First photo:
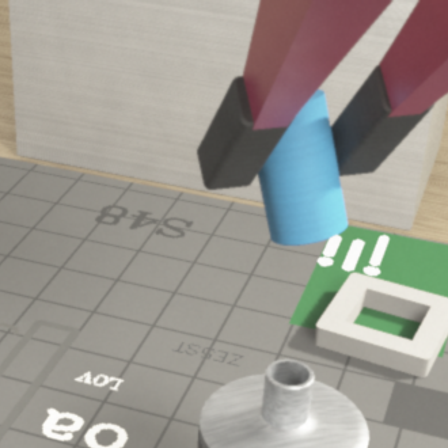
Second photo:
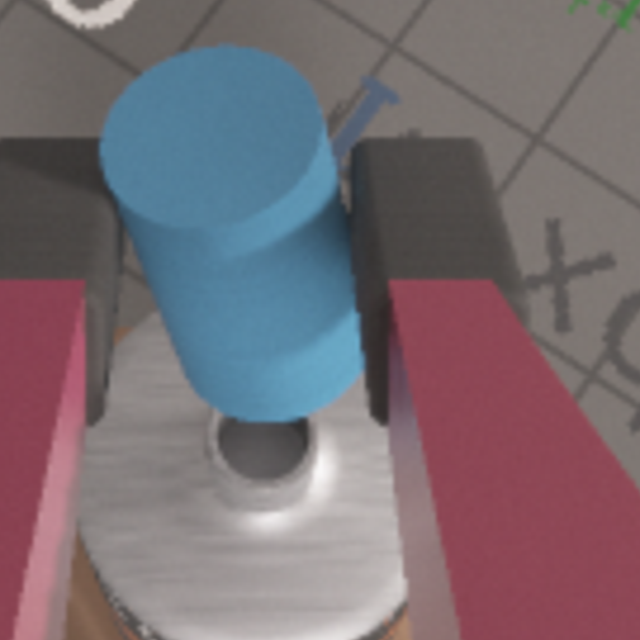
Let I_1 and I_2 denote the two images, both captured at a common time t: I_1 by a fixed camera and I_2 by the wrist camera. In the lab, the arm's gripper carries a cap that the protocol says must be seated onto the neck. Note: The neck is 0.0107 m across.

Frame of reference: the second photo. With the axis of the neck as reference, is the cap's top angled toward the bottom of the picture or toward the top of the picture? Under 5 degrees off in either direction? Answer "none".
up
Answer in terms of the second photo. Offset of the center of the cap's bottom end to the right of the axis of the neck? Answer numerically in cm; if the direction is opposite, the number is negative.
+0.06
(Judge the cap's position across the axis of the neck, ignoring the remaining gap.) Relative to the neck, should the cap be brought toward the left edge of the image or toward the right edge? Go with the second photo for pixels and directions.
It should be brought toward the left edge.
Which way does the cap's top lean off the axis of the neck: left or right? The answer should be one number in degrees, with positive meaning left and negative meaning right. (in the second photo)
+10
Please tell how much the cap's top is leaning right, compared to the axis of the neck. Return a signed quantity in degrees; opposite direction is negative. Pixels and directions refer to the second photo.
-10
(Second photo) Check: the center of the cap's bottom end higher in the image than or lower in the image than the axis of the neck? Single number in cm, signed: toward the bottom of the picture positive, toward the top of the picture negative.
-0.03
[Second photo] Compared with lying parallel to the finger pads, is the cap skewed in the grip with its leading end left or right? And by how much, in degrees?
right, 10 degrees
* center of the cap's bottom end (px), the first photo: [309, 232]
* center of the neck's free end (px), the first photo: [289, 373]
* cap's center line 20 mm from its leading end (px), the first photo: [290, 136]
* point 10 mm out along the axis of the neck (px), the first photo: [294, 336]
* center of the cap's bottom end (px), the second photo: [276, 336]
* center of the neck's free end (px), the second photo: [263, 434]
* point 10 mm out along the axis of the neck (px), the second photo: [264, 411]
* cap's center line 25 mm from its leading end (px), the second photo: [216, 152]
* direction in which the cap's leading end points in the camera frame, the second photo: [0.18, 0.59, 0.78]
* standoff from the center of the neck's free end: 3.56 cm
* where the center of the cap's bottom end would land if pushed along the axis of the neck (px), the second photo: [269, 431]
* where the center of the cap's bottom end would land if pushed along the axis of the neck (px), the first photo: [292, 372]
